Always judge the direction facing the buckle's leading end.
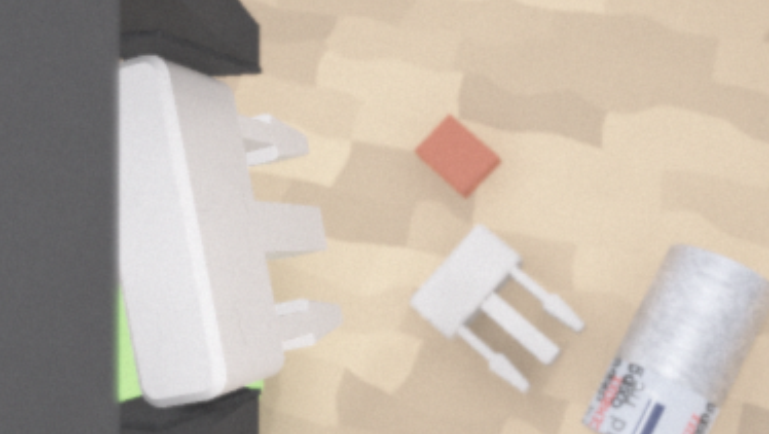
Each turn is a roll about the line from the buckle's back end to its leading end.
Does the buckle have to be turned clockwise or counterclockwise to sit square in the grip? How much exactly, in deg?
counterclockwise, 12.1 degrees
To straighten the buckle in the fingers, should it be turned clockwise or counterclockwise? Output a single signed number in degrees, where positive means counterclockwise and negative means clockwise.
12.1
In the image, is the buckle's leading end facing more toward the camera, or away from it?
away
